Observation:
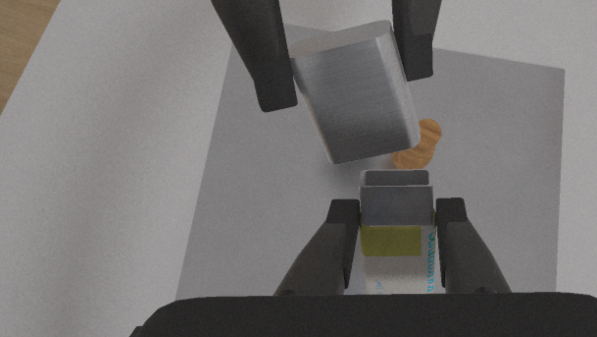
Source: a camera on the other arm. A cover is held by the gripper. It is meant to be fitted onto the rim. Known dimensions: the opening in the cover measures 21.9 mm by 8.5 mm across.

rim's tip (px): (396, 177)
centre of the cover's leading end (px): (375, 144)
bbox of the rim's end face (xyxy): [358, 169, 434, 187]
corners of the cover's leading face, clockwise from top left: (333, 141), (419, 122), (421, 147), (327, 167)
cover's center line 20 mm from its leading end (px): (353, 82)
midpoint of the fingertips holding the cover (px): (350, 89)

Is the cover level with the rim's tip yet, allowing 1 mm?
no
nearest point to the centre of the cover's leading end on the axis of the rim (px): (395, 152)
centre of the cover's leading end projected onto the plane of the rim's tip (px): (376, 169)
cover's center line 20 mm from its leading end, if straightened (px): (371, 80)

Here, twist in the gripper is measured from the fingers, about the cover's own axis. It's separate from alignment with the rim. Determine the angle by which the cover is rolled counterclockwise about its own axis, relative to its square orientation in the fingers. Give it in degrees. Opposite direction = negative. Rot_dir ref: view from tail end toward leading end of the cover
-25.0

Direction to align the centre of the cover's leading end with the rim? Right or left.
right

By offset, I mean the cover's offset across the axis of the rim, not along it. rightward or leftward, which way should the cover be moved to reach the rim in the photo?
rightward

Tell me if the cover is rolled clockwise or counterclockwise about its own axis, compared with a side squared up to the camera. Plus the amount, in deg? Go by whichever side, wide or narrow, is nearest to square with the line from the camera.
13.3° clockwise

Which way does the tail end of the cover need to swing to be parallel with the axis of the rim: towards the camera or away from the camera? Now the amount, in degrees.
1.5° towards

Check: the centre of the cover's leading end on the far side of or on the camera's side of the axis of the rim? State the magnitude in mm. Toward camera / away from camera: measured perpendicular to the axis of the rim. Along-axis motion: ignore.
4.7 mm to the far side

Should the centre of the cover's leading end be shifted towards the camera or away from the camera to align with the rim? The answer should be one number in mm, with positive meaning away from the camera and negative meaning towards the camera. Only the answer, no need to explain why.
-4.7

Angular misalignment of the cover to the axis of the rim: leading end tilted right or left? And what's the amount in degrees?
13.2° right

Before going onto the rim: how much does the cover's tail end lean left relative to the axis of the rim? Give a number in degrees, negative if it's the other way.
13.2
